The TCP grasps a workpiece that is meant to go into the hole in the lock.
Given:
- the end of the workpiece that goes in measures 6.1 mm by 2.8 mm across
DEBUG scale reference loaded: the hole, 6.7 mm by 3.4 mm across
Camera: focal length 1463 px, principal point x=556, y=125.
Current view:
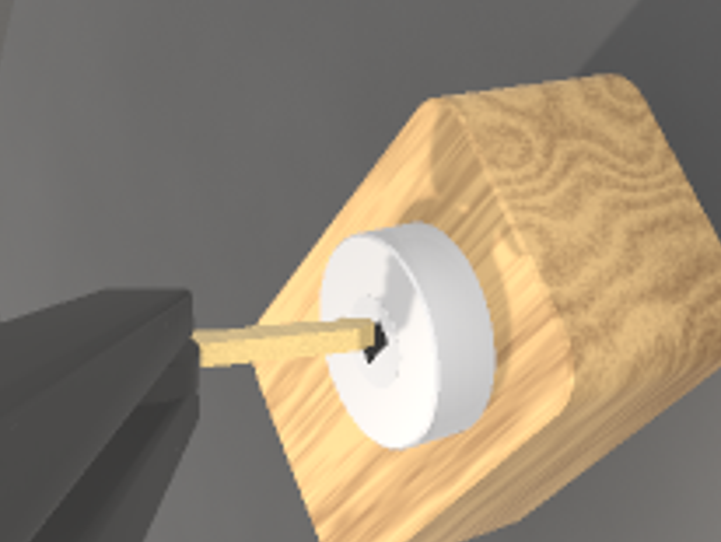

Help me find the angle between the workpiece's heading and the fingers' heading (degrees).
58
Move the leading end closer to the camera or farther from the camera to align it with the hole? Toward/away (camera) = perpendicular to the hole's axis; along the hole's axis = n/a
farther
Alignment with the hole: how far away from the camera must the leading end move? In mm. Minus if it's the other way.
+3.8
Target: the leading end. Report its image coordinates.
x=372, y=331
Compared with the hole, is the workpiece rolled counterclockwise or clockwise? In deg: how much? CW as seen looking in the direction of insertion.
Can't tell exactly from this view: somewhere between 51 deg clockwise and 17 deg clockwise. A closer look or another angle would help.
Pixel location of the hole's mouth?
x=373, y=342
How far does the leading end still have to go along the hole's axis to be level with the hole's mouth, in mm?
2.0 mm
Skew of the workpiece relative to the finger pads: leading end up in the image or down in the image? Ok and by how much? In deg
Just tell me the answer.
4 deg down
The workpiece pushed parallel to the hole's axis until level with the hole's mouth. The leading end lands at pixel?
x=386, y=328
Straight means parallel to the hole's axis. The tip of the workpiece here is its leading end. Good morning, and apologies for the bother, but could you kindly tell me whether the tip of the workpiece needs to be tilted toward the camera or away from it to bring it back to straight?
Away
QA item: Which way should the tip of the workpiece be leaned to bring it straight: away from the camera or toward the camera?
The tip should be leaned 9° away from the camera.
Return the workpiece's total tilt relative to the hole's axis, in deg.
12
